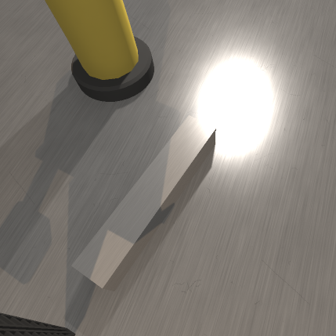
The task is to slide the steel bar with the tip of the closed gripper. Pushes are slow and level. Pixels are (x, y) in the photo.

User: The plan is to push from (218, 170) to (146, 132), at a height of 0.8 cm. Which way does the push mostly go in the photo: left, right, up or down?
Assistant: left

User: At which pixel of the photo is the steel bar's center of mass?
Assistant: (154, 195)

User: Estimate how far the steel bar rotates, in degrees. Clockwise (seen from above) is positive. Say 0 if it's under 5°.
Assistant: -42
